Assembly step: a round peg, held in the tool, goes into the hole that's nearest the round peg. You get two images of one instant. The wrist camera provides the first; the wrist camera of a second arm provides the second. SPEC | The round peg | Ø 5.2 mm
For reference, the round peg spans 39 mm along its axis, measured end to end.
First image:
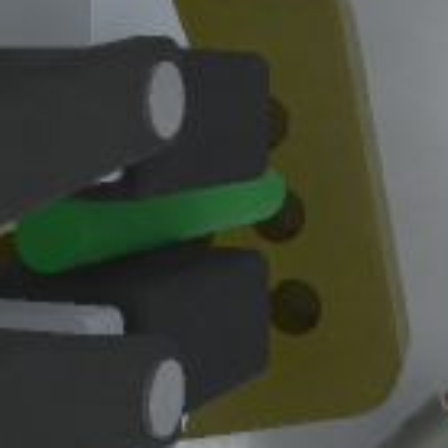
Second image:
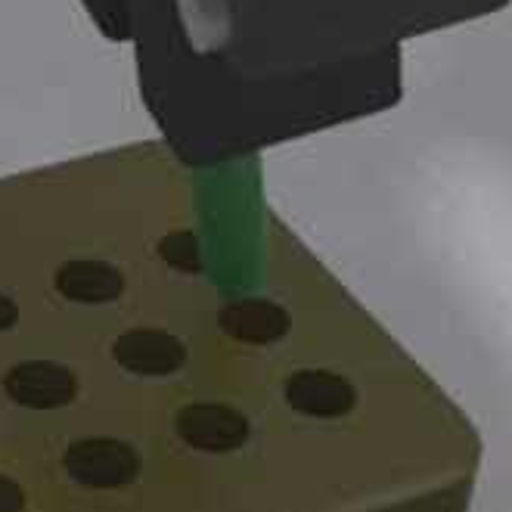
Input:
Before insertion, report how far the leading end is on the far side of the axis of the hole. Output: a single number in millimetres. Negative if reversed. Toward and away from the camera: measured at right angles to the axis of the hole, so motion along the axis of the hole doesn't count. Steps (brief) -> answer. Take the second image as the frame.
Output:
Leading end at (237, 285), hole at (254, 320)
Gap along the axis ≈ 1.4 mm
Pushed straight in, it lands at (235, 300)
Its miss has a component of 17.3 px away from the camera
Scale that way ≈ 8.45 px/mm
Offset = 17.3 / 8.45 = 2.0 mm
Final answer: 2.0

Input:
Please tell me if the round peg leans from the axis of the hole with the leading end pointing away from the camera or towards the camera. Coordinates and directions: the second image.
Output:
away

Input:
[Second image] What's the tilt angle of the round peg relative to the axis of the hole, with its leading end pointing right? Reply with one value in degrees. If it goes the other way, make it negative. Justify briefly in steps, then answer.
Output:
Leading end at (237, 285)
10 mm back along its center line: (226, 181)
If it were straight, that would be at (253, 175)
The difference has a component of 25.6 px left
At about 14.11 px/mm, that's 25.6 / 14.11 = 1.8 mm
Its tail end leans asin(1.8 / 10) = 10° that way, so its leading end points right
Final answer: 10

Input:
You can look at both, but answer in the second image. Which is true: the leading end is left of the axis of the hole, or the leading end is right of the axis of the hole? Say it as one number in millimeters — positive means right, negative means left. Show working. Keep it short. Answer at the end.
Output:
Leading end at (237, 285), hole at (254, 320)
Gap along the axis ≈ 1.4 mm
Pushed straight in, it lands at (235, 300)
Its miss has a component of 21.3 px left
Scale that way ≈ 13.62 px/mm
Offset = 21.3 / 13.62 = 1.6 mm
Final answer: -1.6
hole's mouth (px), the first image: (277, 214)
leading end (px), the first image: (270, 189)
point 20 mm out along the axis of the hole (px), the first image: (233, 239)
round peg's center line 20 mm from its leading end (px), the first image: (175, 208)
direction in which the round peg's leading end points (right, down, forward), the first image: [0.35, 0.00, 0.94]
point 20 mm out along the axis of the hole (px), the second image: (288, 93)
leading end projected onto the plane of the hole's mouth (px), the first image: (272, 188)

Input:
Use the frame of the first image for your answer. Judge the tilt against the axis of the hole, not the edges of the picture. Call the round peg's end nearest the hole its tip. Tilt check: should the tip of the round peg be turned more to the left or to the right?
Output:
left

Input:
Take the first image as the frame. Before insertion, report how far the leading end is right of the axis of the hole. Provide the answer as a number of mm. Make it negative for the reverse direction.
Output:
-0.5
